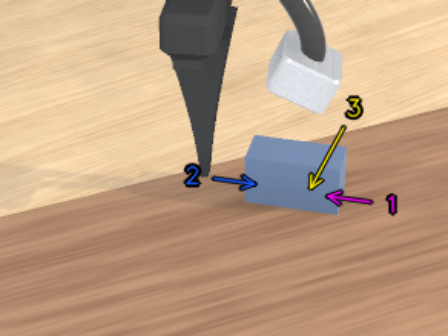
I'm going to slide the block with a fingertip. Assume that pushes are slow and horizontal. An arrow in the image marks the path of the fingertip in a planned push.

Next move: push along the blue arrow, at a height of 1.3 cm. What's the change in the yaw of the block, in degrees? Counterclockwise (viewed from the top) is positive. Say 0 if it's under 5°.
6
